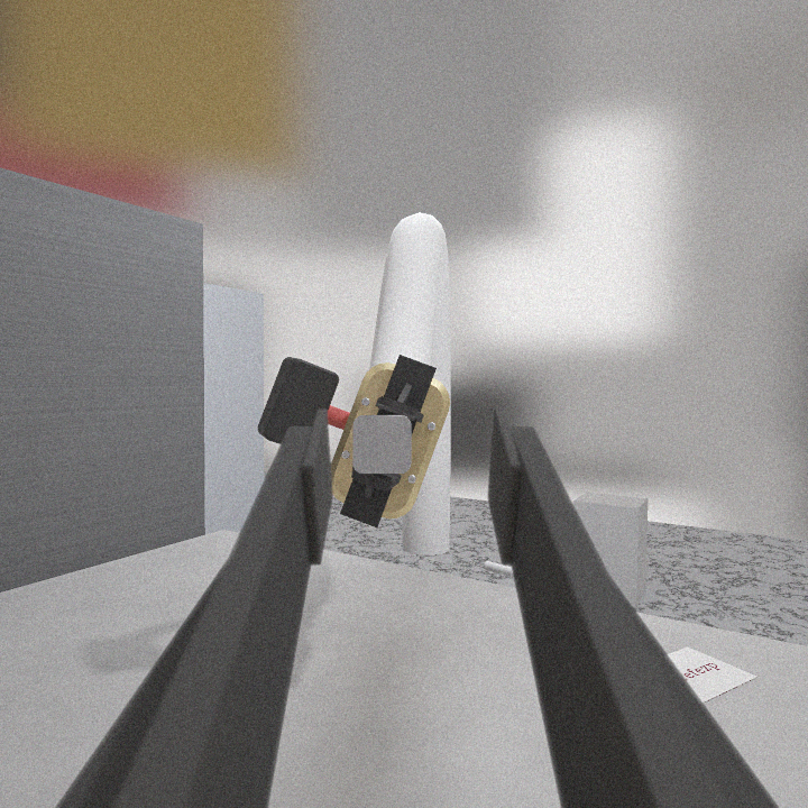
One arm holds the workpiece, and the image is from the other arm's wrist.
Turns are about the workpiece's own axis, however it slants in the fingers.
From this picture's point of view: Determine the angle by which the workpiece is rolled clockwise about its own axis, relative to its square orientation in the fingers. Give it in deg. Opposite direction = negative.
-20
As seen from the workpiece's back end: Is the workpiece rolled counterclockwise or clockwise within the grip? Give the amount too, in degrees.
20 degrees clockwise
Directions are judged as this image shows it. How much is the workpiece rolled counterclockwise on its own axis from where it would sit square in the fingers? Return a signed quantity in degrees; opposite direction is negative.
20
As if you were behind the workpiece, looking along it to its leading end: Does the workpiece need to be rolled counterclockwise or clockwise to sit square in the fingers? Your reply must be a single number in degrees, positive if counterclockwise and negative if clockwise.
20
